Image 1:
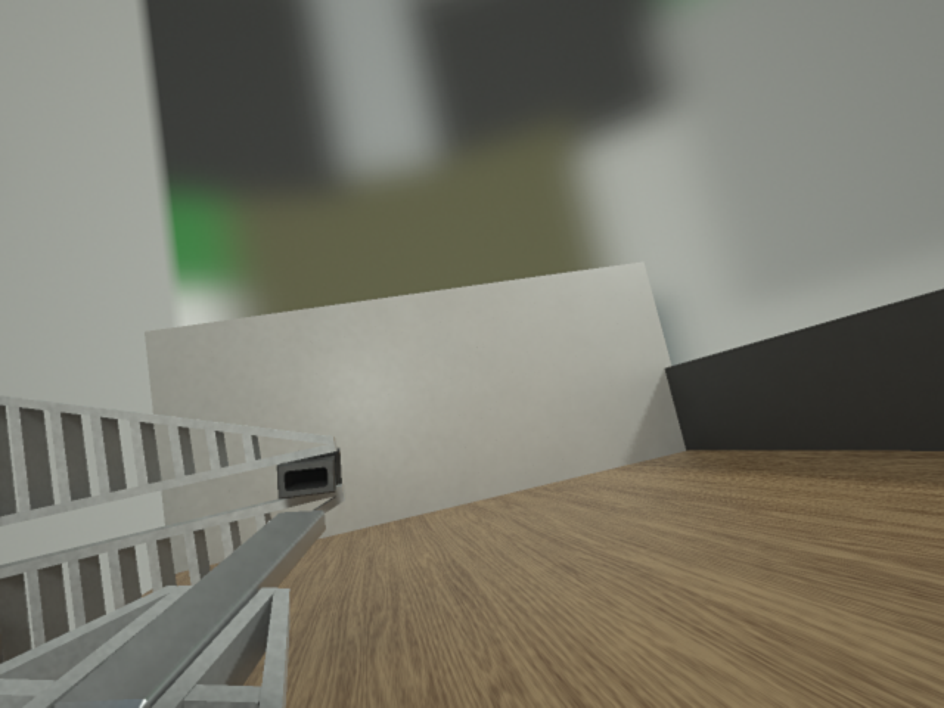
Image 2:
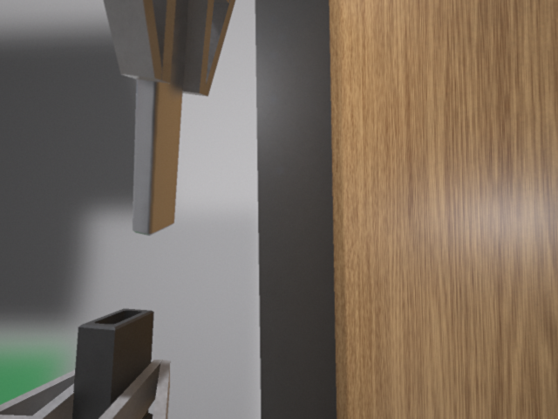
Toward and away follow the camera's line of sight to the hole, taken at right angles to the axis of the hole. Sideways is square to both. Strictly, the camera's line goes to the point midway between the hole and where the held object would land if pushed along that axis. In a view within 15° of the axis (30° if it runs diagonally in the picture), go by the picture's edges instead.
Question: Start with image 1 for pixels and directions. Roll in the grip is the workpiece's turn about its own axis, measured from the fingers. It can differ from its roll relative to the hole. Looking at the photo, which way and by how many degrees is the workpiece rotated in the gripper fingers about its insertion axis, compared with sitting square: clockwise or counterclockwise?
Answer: counterclockwise, 4.3°

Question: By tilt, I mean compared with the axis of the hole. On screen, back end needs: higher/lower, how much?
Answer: Higher, 11.1°

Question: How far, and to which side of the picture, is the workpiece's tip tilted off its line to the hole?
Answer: 15.6° to the right

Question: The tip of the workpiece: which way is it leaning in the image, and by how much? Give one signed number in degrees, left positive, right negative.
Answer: -15.6°

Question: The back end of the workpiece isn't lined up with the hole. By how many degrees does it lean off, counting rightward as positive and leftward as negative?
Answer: -15.6°

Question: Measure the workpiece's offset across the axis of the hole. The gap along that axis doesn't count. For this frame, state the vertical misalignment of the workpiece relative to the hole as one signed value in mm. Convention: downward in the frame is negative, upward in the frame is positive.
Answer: -6.6 mm

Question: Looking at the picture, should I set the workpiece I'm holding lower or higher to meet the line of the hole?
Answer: higher

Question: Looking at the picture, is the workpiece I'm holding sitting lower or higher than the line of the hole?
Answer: lower

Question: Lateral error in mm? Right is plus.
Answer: 0.8 mm

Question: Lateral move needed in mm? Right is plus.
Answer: -0.8 mm
